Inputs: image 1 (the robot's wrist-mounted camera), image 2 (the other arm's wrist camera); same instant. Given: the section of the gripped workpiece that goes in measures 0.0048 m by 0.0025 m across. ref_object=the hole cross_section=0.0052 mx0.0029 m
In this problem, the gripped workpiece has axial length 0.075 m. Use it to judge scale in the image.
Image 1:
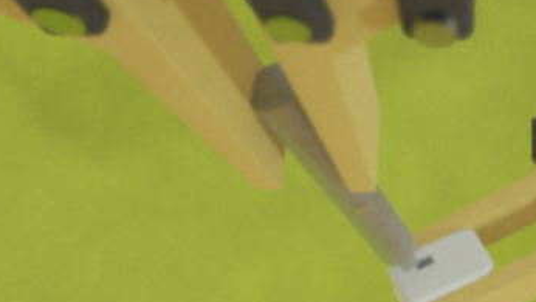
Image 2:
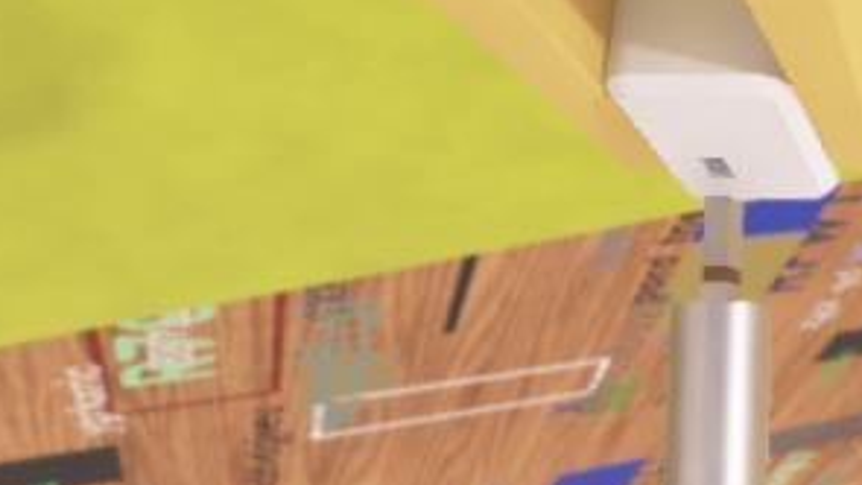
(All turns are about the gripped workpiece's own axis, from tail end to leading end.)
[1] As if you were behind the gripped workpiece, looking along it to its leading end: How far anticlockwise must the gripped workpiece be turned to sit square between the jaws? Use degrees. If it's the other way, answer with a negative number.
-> -29
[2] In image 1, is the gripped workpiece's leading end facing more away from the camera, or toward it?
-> away
